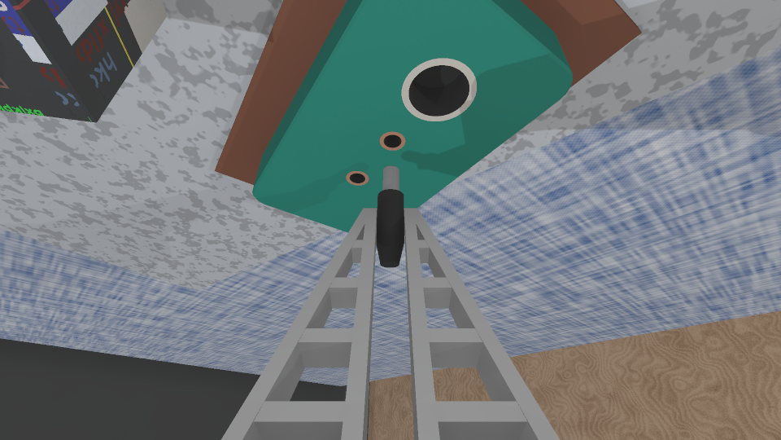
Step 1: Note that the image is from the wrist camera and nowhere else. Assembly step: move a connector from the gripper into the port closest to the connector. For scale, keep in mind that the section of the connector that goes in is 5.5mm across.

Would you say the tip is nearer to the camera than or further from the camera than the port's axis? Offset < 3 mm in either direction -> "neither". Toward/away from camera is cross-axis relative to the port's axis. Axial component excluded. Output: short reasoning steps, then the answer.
Tip at (391, 168), port at (392, 141)
Gap along the axis ≈ 7.3 mm
Pushed straight in, it lands at (391, 152)
Its miss has a component of 11.4 px further from the camera
Scale that way ≈ 2.06 px/mm
Offset = 11.4 / 2.06 = 5.5 mm
Answer: Further
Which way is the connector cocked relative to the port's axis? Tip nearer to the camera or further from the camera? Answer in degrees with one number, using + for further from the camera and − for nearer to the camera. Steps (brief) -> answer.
Tip at (391, 168)
30 mm back along its center line: (389, 249)
If it were straight, that would be at (390, 245)
The difference has a component of 4.4 px further from the camera
At about 1.6 px/mm, that's 4.4 / 1.6 = 2.8 mm
Its tail end leans asin(2.8 / 30) = 5° that way, so its tip points nearer to the camera
Answer: -5
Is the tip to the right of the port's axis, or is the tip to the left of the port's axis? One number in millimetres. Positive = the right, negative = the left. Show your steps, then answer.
Tip at (391, 168), port at (392, 141)
Gap along the axis ≈ 7.3 mm
Pushed straight in, it lands at (391, 152)
Its miss has a component of 0.8 px to the left
Scale that way ≈ 2.89 px/mm
Offset = 0.8 / 2.89 = 0.3 mm
Answer: -0.3
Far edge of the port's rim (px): (392, 147)
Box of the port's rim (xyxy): [383, 134, 401, 147]
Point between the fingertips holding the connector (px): (390, 213)
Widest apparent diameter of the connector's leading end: 11 px
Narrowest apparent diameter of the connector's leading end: 7 px
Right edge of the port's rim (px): (401, 141)
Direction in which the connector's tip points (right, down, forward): [0.02, -0.89, 0.46]
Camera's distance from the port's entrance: 12.4 cm
